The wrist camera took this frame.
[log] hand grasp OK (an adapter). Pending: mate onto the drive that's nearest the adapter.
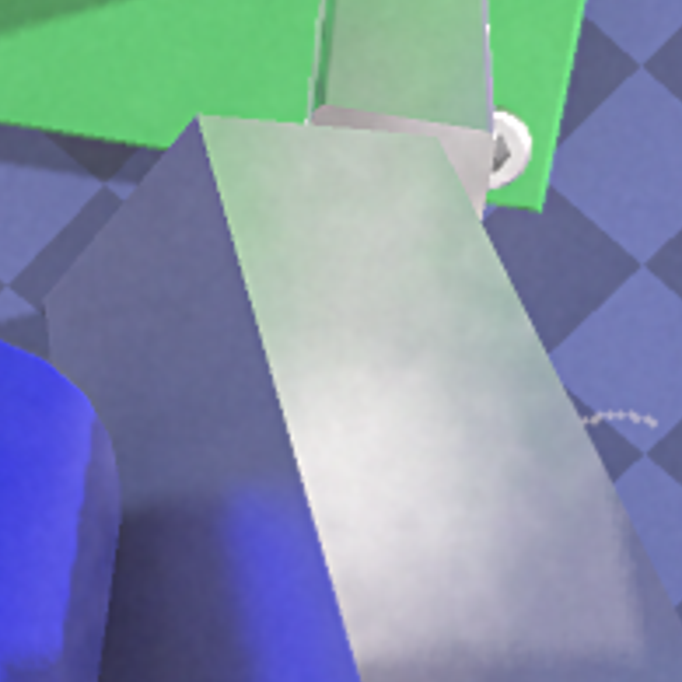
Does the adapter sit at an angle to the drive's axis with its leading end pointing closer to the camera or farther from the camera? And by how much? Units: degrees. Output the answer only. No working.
1° closer

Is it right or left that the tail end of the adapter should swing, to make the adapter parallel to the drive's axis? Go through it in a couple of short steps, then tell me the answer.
Leading end at [283, 314]
20 mm back along its center line: [356, 546]
If it were straight, that would be at [256, 539]
The difference has a component of 100.4 px right
At about 25.98 px/mm, that's 100.4 / 25.98 = 3.9 mm
Its tail end leans asin(3.9 / 20) = 11° that way, so its leading end points left
Final answer: Left

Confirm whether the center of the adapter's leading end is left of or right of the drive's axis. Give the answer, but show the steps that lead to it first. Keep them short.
Leading end at [283, 314], drive at [391, 202]
Gap along the axis ≈ 15.6 mm
Pushed straight on, it lands at [299, 182]
Its miss has a component of 92.6 px left
Scale that way ≈ 19.47 px/mm
Offset = 92.6 / 19.47 = 4.8 mm
Final answer: Left

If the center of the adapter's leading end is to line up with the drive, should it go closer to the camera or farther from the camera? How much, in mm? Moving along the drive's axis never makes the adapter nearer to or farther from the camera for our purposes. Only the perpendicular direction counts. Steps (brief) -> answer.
Leading end at [283, 314], drive at [391, 202]
Gap along the axis ≈ 15.6 mm
Pushed straight on, it lands at [299, 182]
Its miss has a component of 13.2 px closer to the camera
Scale that way ≈ 17.96 px/mm
Offset = 13.2 / 17.96 = 0.7 mm
Final answer: 0.7 mm farther

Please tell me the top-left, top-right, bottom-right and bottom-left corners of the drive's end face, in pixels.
[314, 102], [498, 133], [465, 300], [285, 271]

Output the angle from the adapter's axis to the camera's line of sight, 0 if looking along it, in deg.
28

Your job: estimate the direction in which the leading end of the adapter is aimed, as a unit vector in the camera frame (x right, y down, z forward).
[-0.19, -0.35, 0.92]

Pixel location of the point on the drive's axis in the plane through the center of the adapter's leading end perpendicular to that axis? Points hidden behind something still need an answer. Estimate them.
[386, 336]

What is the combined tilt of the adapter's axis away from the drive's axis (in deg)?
11
